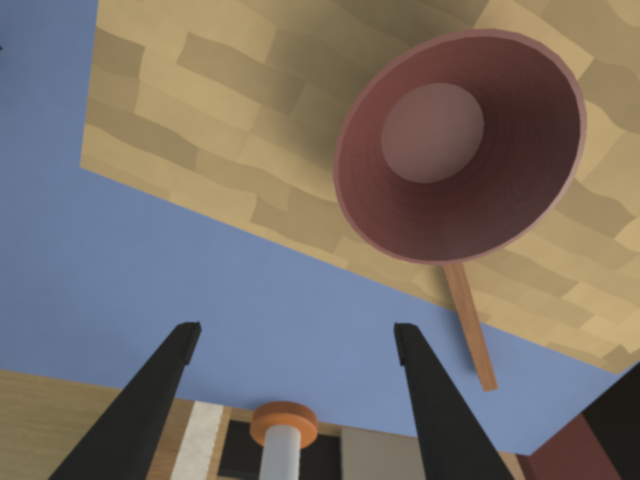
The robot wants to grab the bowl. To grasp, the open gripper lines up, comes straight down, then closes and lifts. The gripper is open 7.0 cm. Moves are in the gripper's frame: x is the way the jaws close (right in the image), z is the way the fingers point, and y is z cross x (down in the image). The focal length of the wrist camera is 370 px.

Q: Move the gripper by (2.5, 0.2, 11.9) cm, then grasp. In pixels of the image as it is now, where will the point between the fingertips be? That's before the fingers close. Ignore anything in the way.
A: (349, 186)

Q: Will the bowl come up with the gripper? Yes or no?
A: No
